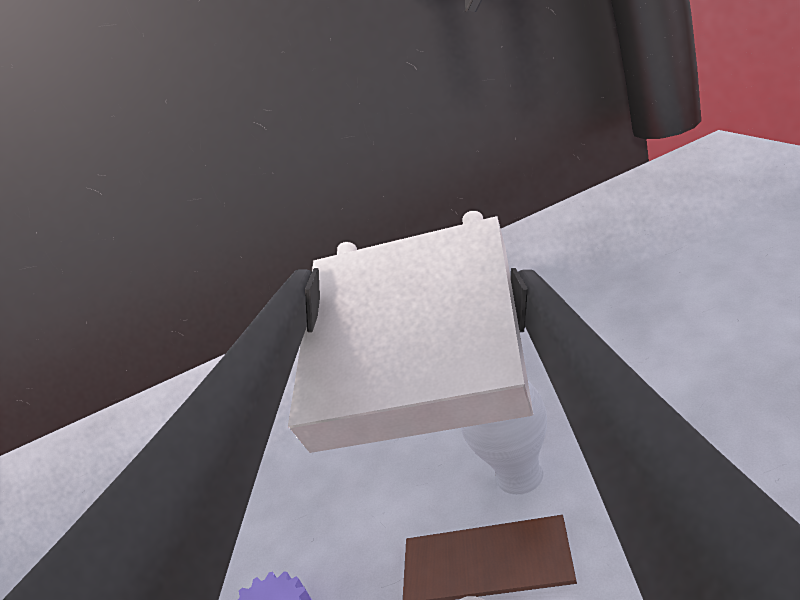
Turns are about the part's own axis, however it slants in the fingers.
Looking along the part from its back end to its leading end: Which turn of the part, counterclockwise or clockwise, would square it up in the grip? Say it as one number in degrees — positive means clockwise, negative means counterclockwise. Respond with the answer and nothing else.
+18
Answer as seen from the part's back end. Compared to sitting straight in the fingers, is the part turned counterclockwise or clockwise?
counterclockwise
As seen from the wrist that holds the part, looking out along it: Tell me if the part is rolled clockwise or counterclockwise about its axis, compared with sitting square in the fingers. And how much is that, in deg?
counterclockwise, 18°
